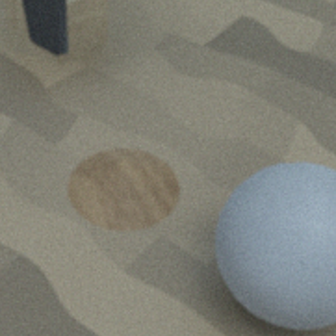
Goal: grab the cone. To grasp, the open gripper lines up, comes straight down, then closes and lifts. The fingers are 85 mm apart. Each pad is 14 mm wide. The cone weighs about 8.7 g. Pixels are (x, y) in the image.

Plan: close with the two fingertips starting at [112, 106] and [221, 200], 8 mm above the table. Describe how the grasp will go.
The fingers miss it, and close on air.
